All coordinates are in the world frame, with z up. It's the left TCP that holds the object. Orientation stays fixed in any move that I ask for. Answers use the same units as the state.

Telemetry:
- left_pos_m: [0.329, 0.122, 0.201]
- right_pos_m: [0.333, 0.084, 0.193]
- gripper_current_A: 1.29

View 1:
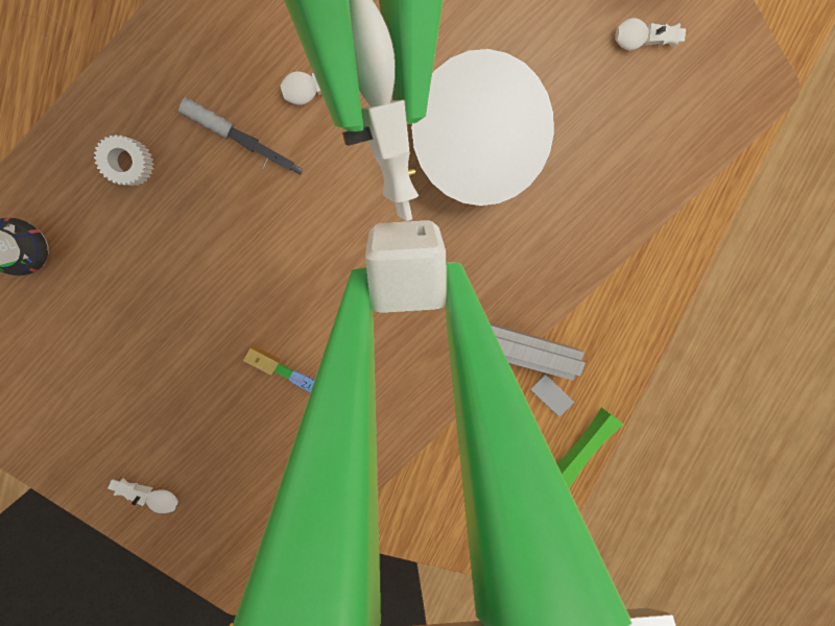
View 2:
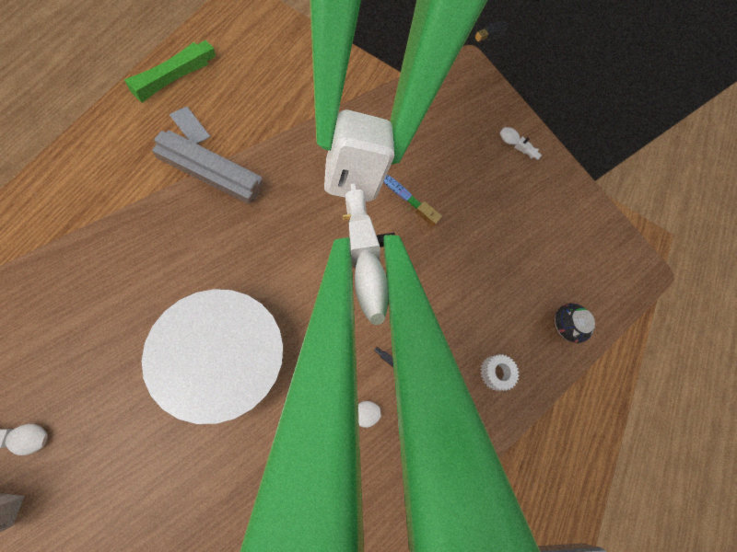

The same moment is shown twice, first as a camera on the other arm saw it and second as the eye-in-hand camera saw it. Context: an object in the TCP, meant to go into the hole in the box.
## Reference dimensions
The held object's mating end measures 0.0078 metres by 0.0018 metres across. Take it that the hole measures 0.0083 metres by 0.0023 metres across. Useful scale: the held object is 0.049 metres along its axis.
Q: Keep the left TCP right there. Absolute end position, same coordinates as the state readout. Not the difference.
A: [0.329, 0.122, 0.201]
